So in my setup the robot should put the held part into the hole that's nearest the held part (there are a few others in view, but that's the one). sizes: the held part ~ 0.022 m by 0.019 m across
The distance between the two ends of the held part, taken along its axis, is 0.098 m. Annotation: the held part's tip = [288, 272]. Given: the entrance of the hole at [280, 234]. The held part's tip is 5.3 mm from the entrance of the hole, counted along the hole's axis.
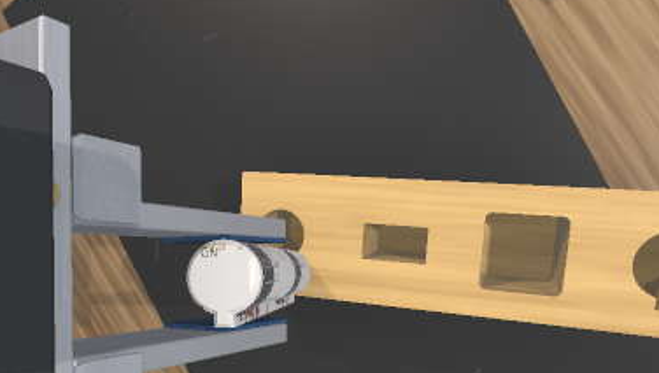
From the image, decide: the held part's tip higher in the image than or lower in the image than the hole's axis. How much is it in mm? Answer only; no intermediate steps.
lower, 16.8 mm
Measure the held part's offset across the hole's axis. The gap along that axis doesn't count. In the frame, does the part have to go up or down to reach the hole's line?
It has to go up in the frame.
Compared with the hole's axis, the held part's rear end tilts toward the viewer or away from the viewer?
toward
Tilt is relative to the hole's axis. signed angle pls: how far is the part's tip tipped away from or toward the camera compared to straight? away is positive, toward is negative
+12°
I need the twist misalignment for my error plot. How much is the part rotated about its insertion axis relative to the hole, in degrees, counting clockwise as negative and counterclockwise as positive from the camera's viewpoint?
5°
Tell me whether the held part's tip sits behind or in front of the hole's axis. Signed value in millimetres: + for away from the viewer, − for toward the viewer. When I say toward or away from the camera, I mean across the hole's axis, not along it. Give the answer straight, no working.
-0.3
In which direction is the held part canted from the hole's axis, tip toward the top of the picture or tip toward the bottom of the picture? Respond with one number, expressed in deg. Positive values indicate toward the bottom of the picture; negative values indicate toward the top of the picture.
4
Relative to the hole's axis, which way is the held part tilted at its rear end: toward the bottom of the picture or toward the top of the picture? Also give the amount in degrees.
up, 4°
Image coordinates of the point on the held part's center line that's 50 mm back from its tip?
[263, 274]
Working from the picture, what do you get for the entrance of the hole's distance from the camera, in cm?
23.6 cm
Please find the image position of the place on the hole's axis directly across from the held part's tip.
[276, 235]
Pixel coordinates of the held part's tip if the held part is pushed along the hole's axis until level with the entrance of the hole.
[292, 270]
